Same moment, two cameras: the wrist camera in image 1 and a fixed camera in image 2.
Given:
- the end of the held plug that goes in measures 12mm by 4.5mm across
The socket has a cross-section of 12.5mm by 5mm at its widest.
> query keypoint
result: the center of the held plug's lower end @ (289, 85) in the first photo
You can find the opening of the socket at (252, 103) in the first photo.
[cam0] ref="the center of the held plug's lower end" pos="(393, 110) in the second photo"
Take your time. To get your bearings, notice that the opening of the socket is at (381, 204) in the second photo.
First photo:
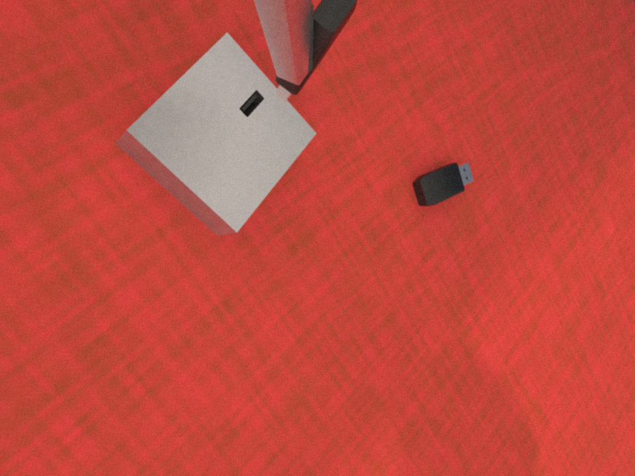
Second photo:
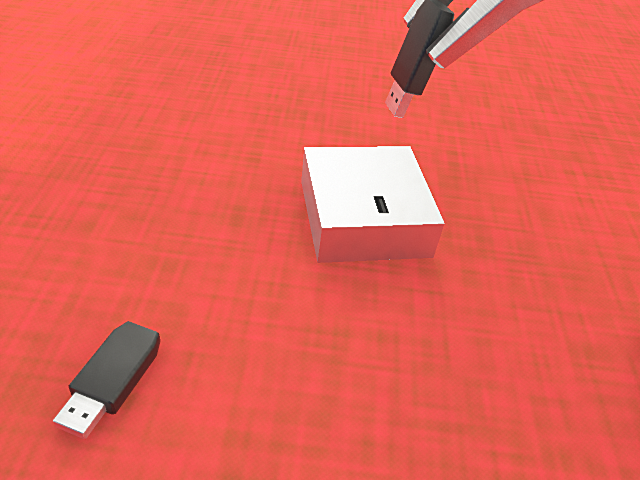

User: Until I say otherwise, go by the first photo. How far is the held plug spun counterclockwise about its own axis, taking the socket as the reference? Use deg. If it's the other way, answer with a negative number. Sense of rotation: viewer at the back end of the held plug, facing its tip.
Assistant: 5
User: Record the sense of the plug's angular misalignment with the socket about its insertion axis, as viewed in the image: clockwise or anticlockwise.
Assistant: anticlockwise
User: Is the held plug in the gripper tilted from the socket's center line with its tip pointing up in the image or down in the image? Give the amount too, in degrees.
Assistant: down, 6°
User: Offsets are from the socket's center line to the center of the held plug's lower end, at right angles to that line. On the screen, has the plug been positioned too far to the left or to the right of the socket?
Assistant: It has been positioned too far to the left.
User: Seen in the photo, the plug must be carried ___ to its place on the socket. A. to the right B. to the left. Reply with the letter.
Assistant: A
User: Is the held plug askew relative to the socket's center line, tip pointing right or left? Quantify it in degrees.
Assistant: right, 14°
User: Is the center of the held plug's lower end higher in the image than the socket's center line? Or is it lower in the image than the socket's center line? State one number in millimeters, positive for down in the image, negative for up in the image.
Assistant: 7.4
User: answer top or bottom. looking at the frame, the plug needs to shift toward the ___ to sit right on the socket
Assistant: top
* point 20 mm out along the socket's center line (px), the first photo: (274, 89)
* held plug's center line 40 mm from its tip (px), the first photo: (329, 17)
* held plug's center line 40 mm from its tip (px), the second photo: (434, 18)
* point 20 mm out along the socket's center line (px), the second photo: (388, 169)
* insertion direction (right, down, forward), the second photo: [-0.09, 0.72, 0.69]
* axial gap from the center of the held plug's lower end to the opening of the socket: 43.7 mm
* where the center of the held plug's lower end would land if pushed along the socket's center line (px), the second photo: (377, 191)
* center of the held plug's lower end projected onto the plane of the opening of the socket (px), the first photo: (237, 118)
